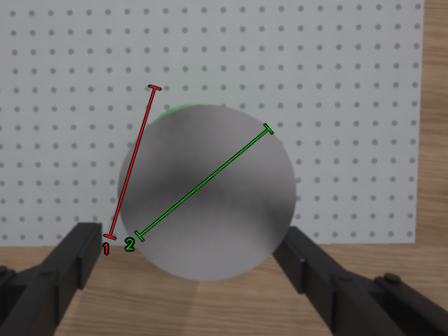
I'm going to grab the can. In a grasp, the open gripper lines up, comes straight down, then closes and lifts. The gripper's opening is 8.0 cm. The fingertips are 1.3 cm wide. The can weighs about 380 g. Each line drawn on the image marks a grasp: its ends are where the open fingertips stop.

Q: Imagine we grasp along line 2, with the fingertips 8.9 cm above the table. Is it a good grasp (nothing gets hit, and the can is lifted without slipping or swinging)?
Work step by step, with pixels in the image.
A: Open fingertips: (139, 236) and (268, 128)
Way in: clear.
The fingers overlap it by 2.1 cm from their tips.
Width at the pads: 7.3 cm
Once gripped, the pads press on it head-on.
Weight: about 380 g
Center of mass: (196, 168), 0.1 cm horizontally from the middle of where it's gripped
The pads can hold that.
Answer: Yes.
